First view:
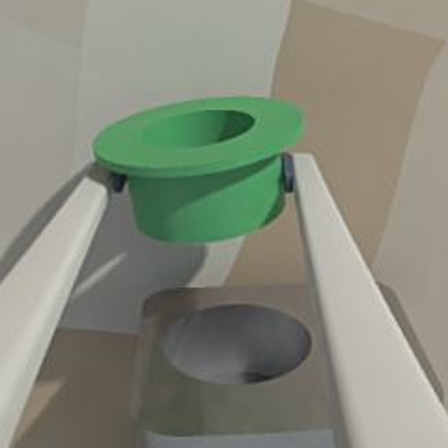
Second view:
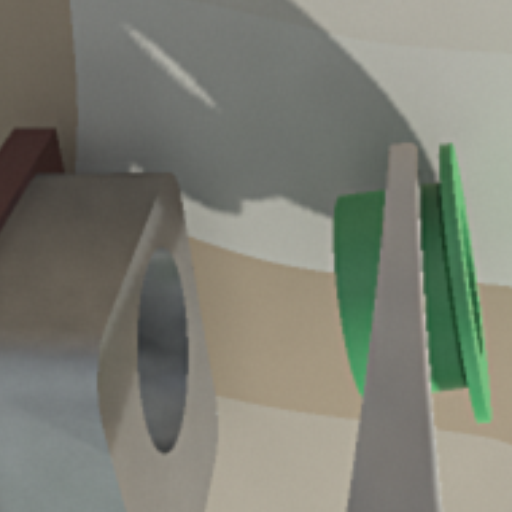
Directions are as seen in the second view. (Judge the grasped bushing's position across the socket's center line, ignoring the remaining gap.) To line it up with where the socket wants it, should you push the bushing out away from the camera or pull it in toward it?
Pull in
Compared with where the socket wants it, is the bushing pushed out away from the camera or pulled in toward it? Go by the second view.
Pushed out
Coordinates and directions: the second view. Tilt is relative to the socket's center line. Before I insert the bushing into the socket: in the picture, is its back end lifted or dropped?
Lifted
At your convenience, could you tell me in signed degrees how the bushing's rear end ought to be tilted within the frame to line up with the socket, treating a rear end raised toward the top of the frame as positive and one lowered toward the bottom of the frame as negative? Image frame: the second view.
-5°
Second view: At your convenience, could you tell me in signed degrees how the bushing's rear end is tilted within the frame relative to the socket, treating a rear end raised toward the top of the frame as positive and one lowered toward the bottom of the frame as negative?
+5°
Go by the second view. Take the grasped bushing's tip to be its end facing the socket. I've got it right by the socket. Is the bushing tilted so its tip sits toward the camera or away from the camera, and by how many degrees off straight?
Tip away from the camera, 4°
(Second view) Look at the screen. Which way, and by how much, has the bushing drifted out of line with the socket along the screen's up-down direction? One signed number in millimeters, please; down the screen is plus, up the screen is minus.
-8 mm
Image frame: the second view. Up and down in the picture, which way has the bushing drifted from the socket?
Up
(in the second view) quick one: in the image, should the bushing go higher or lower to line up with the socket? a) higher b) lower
b
